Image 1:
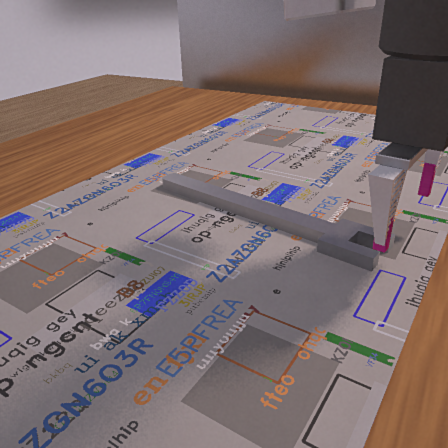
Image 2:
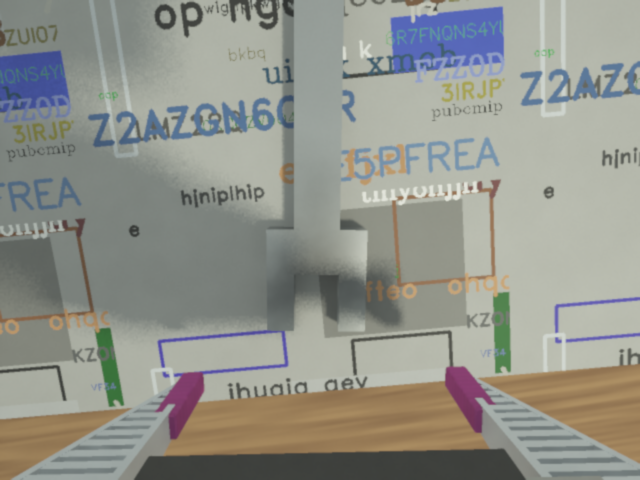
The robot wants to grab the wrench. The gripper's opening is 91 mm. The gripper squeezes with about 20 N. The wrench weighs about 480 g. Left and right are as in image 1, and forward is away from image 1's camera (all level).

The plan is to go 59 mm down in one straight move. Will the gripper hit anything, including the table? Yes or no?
Yes
